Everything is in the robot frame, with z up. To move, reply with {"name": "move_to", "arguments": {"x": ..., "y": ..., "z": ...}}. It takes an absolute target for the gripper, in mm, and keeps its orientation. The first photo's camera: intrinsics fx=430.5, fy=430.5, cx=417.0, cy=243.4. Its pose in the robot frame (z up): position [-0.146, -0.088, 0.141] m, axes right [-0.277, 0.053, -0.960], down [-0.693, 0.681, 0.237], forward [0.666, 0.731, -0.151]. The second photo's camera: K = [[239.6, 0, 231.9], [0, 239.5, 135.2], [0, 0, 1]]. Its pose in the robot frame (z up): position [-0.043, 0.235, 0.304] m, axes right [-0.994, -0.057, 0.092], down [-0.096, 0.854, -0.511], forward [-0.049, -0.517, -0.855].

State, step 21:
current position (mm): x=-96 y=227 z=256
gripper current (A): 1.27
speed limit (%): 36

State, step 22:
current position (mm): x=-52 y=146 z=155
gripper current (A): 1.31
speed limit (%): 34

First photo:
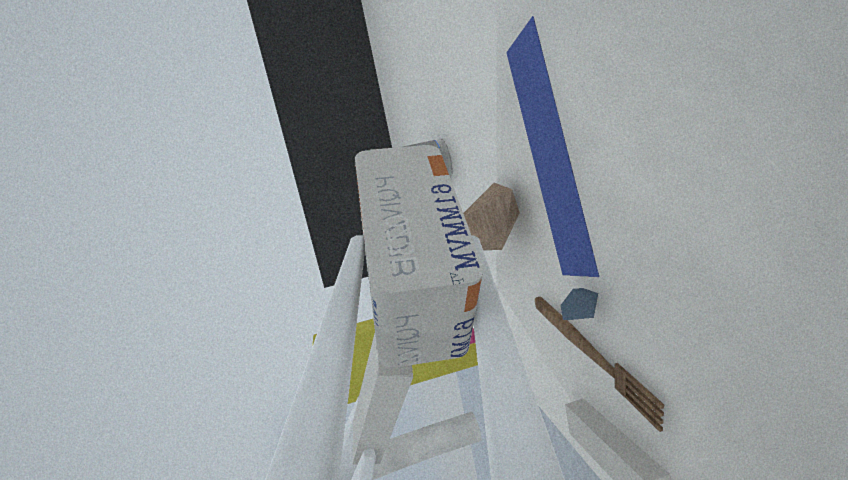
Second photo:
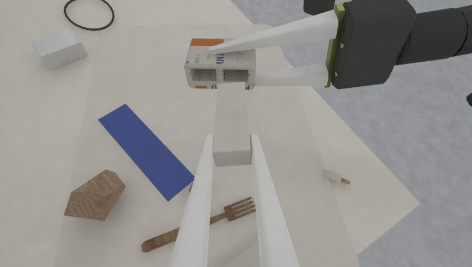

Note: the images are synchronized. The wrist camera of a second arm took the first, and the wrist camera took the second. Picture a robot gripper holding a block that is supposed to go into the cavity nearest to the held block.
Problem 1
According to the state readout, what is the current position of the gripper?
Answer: x=-52 y=146 z=155

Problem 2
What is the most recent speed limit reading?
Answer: 34%

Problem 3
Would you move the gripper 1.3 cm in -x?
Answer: {"name": "move_to", "arguments": {"x": -65, "y": 146, "z": 155}}
